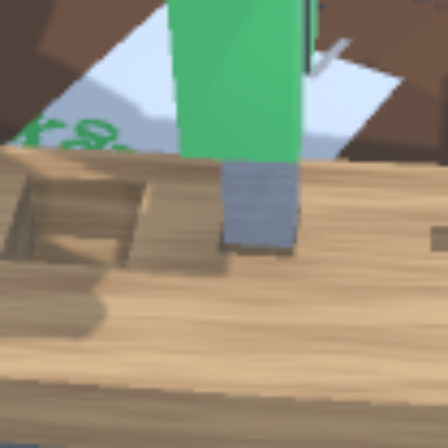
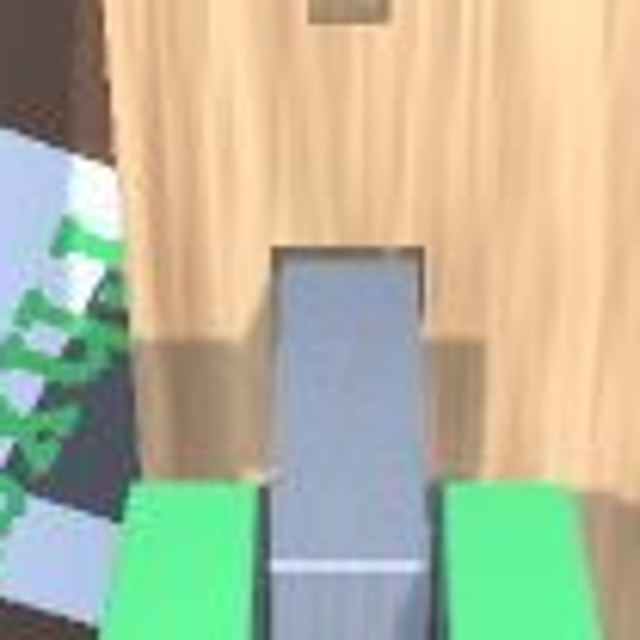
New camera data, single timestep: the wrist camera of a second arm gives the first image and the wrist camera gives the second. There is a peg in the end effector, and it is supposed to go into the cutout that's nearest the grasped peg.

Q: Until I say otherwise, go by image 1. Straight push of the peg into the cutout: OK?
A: Yes. It's lined up and straight, so guide it straight in.
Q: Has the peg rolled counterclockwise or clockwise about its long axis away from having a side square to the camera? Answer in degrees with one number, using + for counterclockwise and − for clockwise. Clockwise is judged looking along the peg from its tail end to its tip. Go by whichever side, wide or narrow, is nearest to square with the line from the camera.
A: -7
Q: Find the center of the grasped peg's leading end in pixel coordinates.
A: [262, 223]
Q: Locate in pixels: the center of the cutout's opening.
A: [259, 229]
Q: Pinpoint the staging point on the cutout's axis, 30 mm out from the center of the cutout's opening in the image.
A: [251, 44]
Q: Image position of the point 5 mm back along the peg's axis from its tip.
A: [262, 194]
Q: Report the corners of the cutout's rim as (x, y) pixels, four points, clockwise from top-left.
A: [226, 202], [301, 206], [294, 258], [216, 253]
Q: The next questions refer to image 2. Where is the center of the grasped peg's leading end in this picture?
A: [349, 310]
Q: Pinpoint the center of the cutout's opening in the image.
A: [348, 303]
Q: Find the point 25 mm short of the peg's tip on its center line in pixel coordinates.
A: [349, 607]
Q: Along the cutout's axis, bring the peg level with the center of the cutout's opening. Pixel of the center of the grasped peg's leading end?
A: [349, 297]
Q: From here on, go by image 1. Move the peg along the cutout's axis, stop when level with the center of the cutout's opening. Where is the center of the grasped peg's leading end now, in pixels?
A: [263, 230]
